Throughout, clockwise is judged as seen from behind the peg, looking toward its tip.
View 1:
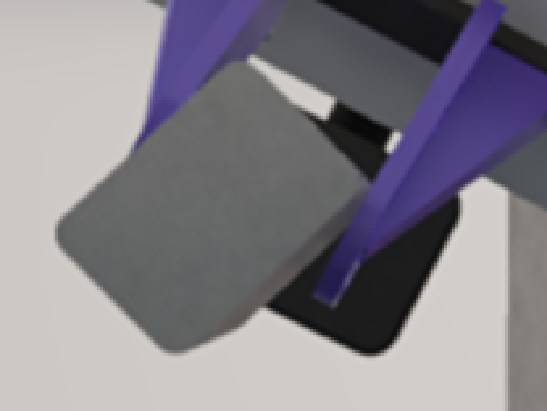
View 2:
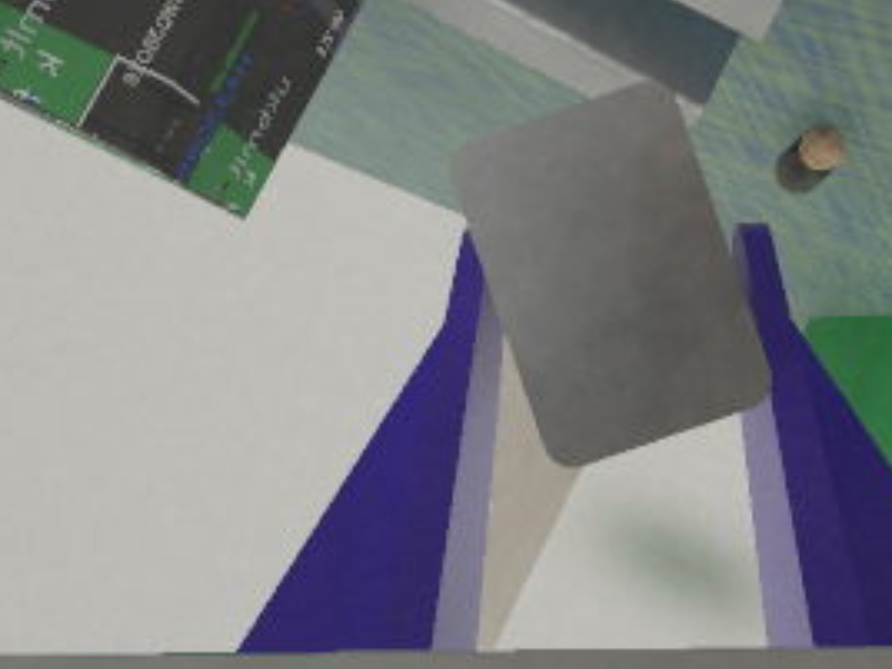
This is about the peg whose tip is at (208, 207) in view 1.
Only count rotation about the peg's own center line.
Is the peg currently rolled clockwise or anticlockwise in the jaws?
anticlockwise
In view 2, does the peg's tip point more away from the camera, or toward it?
away
